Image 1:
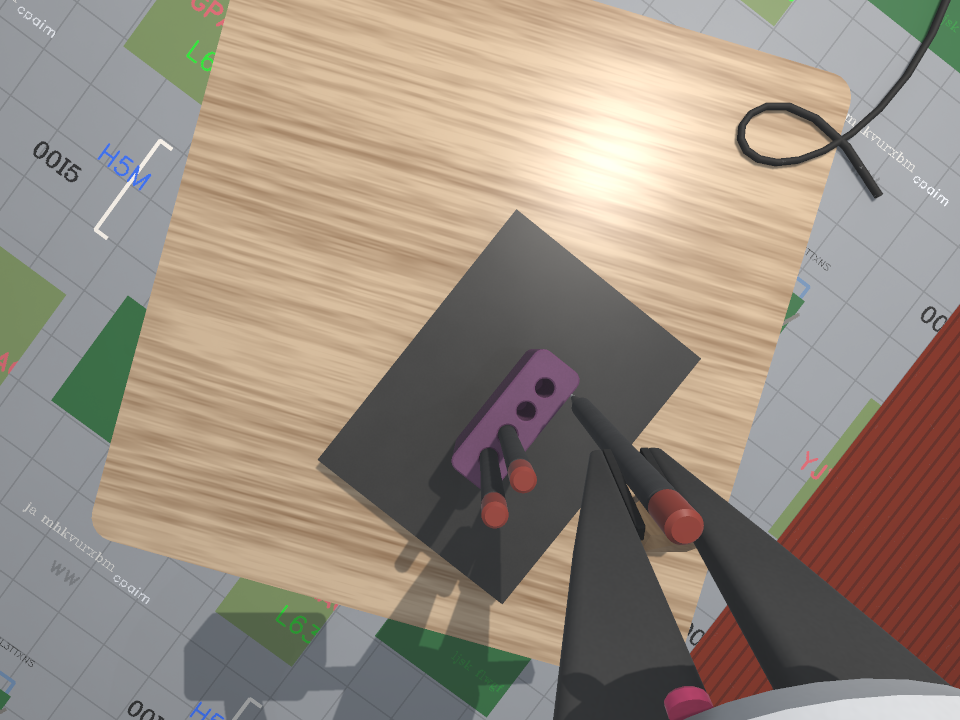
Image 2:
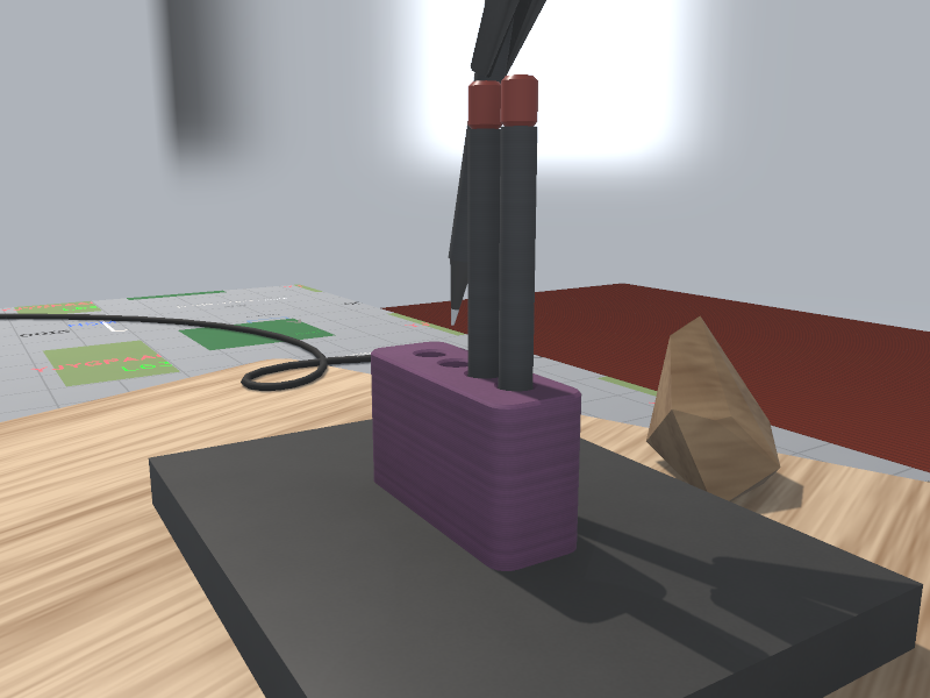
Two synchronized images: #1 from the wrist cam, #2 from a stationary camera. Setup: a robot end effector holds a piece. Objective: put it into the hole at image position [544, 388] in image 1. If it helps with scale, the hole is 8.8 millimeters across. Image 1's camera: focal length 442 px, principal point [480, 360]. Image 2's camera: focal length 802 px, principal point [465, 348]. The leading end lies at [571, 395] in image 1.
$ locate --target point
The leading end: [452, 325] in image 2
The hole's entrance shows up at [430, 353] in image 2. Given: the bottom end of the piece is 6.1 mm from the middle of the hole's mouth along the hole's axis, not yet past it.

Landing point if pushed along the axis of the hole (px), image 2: [452, 346]
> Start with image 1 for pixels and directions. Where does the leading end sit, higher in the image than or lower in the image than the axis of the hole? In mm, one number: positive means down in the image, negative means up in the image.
2.4
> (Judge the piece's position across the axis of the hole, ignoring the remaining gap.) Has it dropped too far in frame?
Yes
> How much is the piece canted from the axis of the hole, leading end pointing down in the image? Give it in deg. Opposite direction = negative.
-9
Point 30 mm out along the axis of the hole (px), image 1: [557, 395]
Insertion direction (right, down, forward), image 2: [0.00, 0.98, 0.22]
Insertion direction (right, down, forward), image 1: [-0.01, -0.03, 1.00]
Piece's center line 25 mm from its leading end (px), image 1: [585, 412]
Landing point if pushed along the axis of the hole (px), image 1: [568, 393]
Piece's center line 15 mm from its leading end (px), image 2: [460, 273]
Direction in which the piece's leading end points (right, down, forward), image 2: [-0.15, 0.96, 0.25]
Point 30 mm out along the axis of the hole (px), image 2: [429, 242]
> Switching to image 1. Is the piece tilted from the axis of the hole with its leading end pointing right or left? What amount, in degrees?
1° left
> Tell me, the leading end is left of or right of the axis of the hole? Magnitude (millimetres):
10.5 mm right
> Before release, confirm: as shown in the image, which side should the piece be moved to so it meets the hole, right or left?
Left
